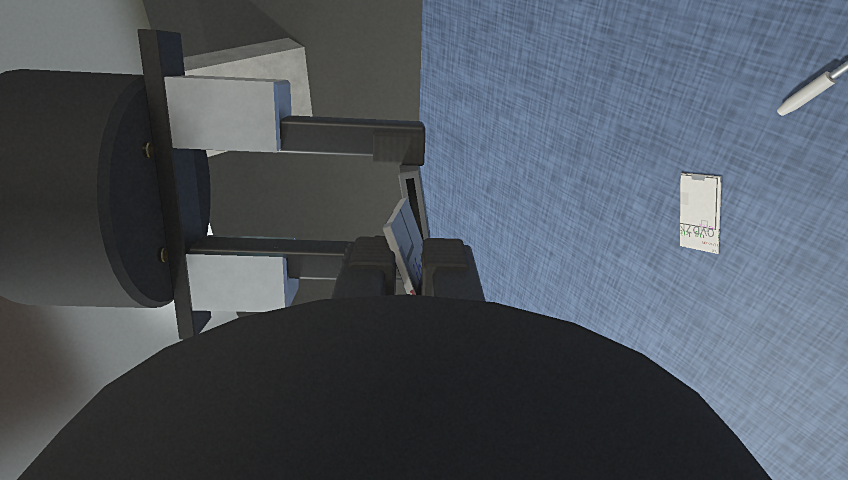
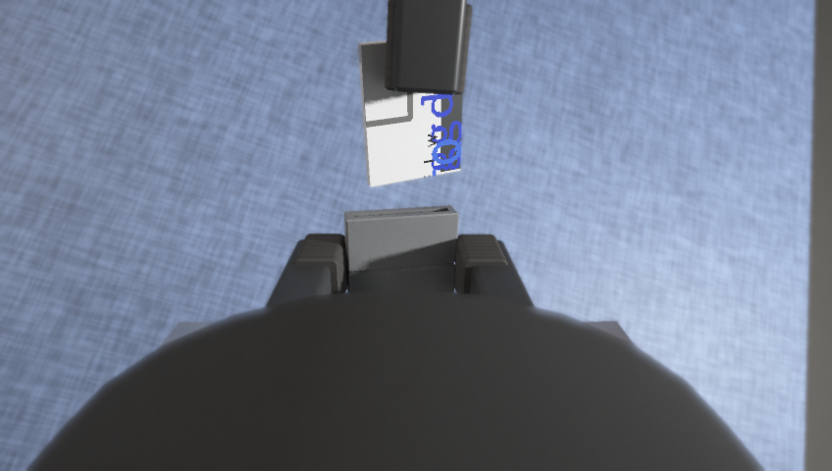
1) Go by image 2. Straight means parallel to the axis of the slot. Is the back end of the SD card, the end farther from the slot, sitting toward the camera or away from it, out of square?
Toward the camera
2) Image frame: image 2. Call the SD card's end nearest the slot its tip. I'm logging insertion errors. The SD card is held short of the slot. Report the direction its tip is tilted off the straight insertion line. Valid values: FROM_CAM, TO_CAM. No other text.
FROM_CAM
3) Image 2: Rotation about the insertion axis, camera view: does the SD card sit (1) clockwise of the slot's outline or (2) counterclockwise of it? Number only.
2
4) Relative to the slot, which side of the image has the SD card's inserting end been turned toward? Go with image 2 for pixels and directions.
Right
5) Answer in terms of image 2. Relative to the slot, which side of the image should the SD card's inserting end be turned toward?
Left
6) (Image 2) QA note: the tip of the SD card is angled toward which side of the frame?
Right
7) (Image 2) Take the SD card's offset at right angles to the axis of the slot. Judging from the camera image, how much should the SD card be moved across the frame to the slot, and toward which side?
3.3 mm toward the left
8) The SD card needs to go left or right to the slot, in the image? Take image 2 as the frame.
Left
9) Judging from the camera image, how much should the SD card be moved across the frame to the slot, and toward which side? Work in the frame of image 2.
3.3 mm toward the left
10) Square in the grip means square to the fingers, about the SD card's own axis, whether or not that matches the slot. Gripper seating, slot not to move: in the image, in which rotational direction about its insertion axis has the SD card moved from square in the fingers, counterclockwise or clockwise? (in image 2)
Counterclockwise
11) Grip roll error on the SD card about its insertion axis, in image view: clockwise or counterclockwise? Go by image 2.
counterclockwise
